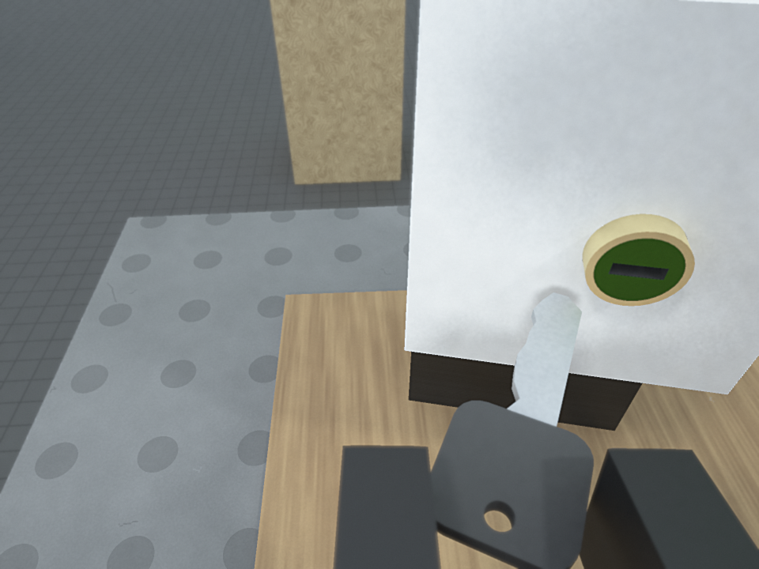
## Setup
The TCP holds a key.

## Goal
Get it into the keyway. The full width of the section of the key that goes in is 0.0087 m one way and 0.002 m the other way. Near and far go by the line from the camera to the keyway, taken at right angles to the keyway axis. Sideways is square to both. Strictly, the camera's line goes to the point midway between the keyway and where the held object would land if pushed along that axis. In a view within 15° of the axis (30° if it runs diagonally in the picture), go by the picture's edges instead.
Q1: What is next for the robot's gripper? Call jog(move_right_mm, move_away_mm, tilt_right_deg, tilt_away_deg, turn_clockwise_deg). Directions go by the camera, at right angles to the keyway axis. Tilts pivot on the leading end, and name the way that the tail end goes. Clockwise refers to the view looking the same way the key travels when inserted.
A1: jog(13.8, -3.3, 13, 6, 0)
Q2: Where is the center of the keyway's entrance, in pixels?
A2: [638, 271]
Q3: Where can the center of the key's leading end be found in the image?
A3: [559, 298]
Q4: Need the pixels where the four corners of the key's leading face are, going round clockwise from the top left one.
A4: [553, 292], [567, 296], [565, 303], [551, 300]
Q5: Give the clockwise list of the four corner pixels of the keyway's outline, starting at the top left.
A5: [612, 262], [669, 268], [663, 279], [608, 273]
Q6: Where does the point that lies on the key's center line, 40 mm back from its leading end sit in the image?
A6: [507, 485]
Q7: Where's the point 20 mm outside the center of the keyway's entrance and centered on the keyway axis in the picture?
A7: [661, 361]
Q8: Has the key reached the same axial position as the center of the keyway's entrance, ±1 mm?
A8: Yes
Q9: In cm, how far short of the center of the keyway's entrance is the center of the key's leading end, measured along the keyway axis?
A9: 0.05 cm
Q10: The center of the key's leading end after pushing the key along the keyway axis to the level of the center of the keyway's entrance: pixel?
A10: [559, 296]
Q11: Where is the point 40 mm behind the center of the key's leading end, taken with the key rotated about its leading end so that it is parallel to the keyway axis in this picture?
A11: [579, 507]
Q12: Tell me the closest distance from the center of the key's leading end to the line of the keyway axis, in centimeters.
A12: 1.42 cm
